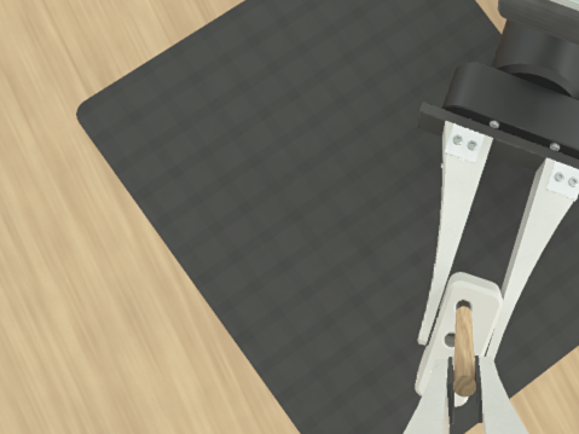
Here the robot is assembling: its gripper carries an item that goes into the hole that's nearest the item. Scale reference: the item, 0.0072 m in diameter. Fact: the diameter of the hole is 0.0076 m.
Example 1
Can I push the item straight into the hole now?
Yes. It's lined up and straight, so guide it straight in.

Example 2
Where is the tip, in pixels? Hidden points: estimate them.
[463, 314]

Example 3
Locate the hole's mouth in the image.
[463, 308]

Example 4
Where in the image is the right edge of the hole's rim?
[471, 307]

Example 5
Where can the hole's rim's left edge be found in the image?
[455, 308]

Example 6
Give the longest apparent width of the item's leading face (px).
16

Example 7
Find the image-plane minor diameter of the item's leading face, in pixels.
15

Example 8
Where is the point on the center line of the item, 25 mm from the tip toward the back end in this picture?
[463, 332]

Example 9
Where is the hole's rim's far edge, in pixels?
[463, 315]

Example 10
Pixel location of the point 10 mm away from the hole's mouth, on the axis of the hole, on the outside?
[463, 314]

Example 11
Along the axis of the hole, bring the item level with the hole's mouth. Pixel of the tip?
[463, 308]
